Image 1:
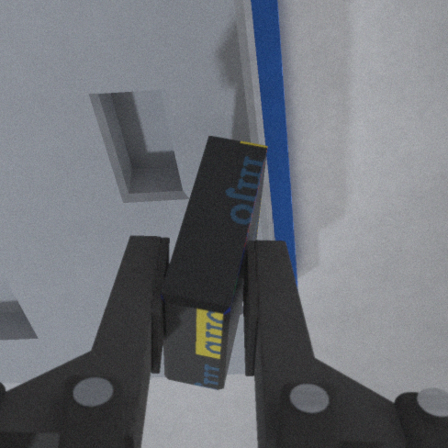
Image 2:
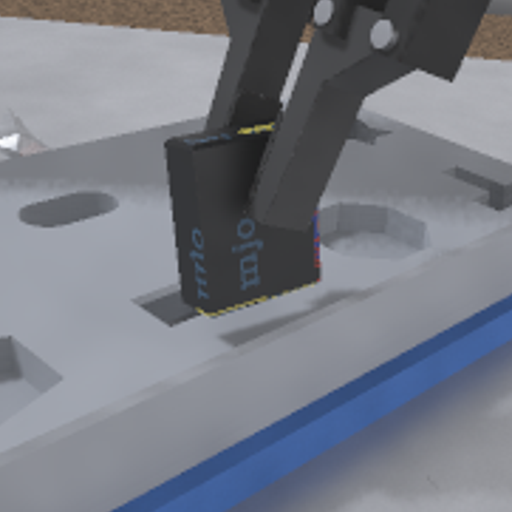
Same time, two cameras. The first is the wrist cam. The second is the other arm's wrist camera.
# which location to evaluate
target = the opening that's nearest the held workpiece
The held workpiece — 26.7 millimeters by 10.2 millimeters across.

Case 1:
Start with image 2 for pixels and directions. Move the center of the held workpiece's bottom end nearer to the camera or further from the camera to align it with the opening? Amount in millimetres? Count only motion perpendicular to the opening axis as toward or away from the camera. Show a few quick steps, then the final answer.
Image 2: leading end at (253, 295), opening at (206, 291)
Image 1: leading end at (235, 186), opening at (142, 150)
Let g be the gap along the axis, d the offset away from image 2's camera, and s the offset to the right in image 2
s ≈ 9.9 mm
In image 2 it looks -0.4 mm out along the axis: 0.87 g + 0.49 d - 0.01 s = -0.4
In image 1 it looks 17.6 mm across the axis (right is positive): -0.89 d + 0.45 s = 17.6
Solving: g = 8.0 mm, d = -14.8 mm
So: 14.8 mm further
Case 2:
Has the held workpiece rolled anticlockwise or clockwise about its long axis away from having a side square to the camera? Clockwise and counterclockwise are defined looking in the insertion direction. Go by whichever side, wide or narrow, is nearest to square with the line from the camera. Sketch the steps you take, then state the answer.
Across its leading end, its midline runs from (200, 312) to (303, 279)
Square to the camera, that would run from (191, 300) to (315, 290)
So it's rolled about 32° anticlockwise
So: Anticlockwise
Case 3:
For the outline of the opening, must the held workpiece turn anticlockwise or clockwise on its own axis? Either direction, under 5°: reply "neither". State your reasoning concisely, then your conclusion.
Across its leading end, its midline runs from (200, 312) to (303, 279)
Matched to the opening, that would run from (205, 314) to (297, 277)
So it's rolled about 8° clockwise
So: Anticlockwise
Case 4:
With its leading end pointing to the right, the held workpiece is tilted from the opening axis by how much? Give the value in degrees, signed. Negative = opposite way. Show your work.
Leading end at (253, 295)
30 mm back along its center line: (241, 146)
If it were straight, that would be at (262, 153)
The difference has a component of 21.0 px to the left
At about 5.38 px/mm, that's 21.0 / 5.38 = 3.9 mm
Its rear end leans asin(3.9 / 30) = 7° that way, so its leading end points to the right
So: 7
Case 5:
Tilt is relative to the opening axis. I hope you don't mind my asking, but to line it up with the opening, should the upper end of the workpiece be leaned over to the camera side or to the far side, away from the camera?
Camera side
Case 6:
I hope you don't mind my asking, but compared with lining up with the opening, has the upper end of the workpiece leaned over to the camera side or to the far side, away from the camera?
Far side
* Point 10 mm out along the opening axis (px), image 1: (137, 190)
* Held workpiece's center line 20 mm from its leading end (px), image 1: (211, 277)
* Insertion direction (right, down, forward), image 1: [0.01, -0.71, 0.70]
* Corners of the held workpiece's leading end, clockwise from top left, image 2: (188, 306), (291, 274), (315, 284), (211, 318)
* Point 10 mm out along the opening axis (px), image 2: (207, 250)
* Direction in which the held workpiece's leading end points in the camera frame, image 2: [0.04, 0.93, 0.37]
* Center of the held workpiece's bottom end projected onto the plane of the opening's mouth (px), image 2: (251, 329)
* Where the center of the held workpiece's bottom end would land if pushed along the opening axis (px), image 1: (235, 154)
